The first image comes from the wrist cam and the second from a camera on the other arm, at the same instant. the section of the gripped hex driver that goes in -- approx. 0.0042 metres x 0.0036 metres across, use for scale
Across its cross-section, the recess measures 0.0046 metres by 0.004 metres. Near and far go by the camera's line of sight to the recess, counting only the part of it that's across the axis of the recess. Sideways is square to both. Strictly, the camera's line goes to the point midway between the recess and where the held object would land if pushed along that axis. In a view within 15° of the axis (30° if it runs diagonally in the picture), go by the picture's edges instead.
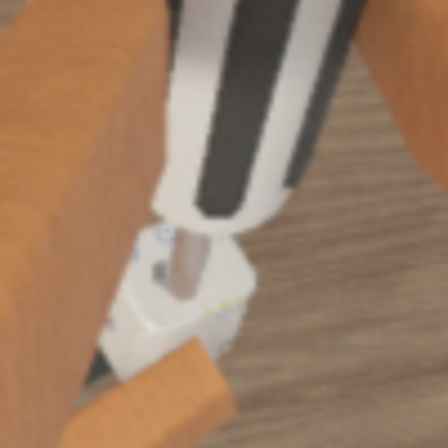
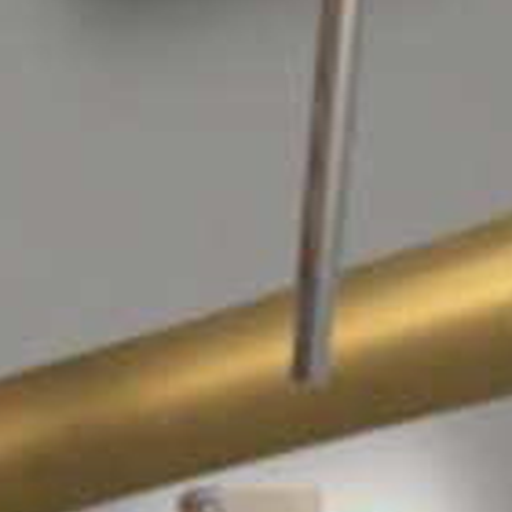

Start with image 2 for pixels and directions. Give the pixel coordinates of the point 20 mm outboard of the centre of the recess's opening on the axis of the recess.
x=244, y=289
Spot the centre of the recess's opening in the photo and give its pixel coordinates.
x=251, y=487
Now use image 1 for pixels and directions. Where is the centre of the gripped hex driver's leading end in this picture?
x=182, y=286
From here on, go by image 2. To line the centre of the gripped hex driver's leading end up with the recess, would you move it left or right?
Left
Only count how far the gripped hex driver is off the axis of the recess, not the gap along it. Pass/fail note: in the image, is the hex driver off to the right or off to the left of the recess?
Off to the right
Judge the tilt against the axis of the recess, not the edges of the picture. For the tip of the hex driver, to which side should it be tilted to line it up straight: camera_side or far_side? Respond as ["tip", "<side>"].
["tip", "camera_side"]
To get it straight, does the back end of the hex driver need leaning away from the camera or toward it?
Away from the camera
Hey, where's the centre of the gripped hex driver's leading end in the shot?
x=308, y=384
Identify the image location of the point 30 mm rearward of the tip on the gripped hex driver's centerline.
x=336, y=77
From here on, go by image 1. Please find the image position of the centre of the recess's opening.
x=168, y=274
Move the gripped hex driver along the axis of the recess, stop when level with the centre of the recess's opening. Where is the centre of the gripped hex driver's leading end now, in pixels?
x=169, y=323
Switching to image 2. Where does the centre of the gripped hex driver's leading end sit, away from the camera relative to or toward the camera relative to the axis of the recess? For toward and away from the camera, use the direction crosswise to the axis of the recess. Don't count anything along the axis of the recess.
Toward
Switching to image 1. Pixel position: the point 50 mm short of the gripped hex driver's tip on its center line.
x=216, y=131
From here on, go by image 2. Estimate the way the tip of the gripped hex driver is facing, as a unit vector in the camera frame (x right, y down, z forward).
[-0.09, 1.00, 0.03]
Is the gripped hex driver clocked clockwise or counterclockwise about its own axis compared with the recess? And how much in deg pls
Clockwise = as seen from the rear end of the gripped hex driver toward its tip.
Hard to tell from this view: somewhere between 17° clockwise and 16° counterclockwise. I'd look again from closer, or from another side.
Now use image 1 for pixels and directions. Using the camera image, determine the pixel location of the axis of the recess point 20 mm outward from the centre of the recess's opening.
x=194, y=194
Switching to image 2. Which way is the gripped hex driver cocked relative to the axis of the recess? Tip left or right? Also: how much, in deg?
Left, 7°
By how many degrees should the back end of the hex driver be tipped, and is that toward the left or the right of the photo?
7°, toward the left.
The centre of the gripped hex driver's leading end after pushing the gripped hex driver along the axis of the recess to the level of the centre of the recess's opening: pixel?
x=312, y=485
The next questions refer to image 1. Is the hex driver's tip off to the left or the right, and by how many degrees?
The right, 2°
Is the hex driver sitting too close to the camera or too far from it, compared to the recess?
Too close
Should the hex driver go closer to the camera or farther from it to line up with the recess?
Farther
